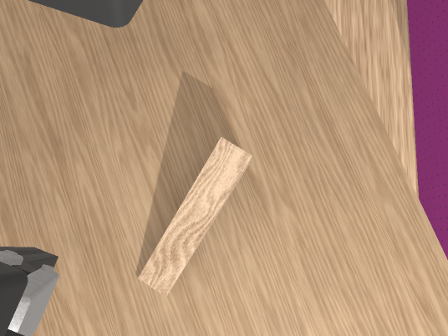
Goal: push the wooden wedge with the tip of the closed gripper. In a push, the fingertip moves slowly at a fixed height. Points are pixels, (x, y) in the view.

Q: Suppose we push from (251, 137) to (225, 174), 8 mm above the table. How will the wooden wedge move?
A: It slides along with almost no turn.
